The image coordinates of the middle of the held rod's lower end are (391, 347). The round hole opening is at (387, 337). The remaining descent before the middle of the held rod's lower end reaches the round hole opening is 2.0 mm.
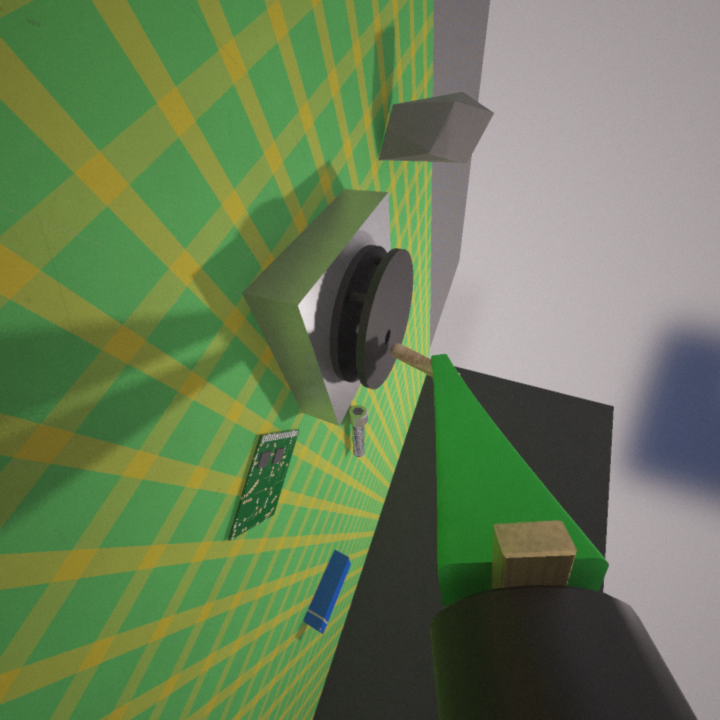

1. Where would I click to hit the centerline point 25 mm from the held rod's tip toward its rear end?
(429, 367)
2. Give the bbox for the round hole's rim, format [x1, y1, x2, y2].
[384, 329, 390, 344]
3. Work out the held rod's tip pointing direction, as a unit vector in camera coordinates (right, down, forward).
[-0.86, -0.46, 0.22]
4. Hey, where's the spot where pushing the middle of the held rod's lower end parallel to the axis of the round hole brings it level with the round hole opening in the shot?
(387, 346)
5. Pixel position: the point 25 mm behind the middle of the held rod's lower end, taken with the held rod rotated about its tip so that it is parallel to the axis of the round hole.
(433, 357)
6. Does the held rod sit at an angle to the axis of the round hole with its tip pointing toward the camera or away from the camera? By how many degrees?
Toward, 5°
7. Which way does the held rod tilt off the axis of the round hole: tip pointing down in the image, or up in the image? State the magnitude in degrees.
Up, 13°
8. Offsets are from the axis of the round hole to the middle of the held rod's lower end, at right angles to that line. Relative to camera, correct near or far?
Near
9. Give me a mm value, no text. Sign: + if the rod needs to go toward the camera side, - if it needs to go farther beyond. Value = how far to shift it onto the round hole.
6
